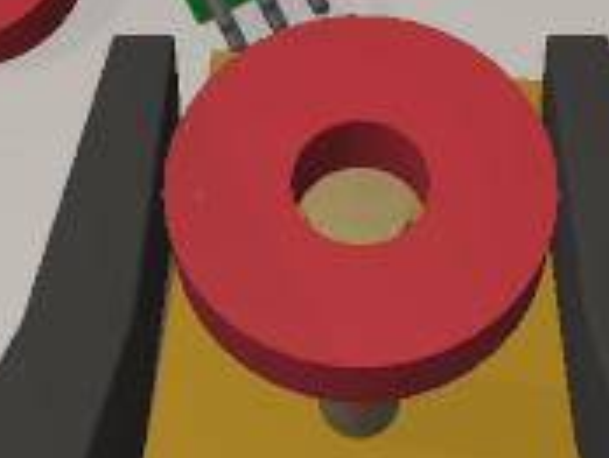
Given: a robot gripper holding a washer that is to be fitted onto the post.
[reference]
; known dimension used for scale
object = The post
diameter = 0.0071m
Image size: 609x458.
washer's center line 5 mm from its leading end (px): (360, 191)
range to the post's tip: 11.5 cm
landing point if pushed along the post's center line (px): (360, 229)
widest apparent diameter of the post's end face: 109 px
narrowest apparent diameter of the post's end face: 99 px
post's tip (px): (358, 199)
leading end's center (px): (360, 226)
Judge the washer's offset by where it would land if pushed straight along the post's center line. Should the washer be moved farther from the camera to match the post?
Yes
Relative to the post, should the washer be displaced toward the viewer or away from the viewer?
Away from the viewer
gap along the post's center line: 0.6 mm
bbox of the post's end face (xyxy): [304, 150, 412, 249]
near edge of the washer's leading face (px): (360, 404)
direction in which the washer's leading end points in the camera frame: [0.00, 0.49, 0.87]
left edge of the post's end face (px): (304, 199)
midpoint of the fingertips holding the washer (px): (360, 95)
